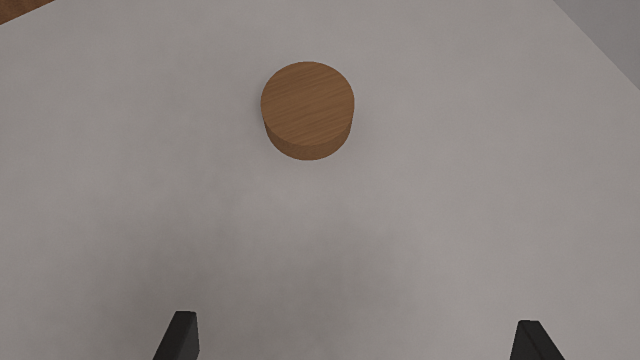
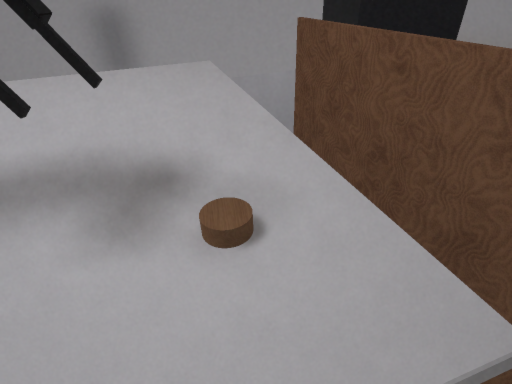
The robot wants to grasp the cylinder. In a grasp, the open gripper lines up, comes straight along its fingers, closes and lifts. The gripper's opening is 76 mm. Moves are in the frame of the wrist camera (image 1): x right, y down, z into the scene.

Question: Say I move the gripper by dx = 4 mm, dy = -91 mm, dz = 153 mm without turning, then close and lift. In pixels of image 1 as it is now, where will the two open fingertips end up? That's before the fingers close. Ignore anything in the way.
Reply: (276, 87) and (407, 90)

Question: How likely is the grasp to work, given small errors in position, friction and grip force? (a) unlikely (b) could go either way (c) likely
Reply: a
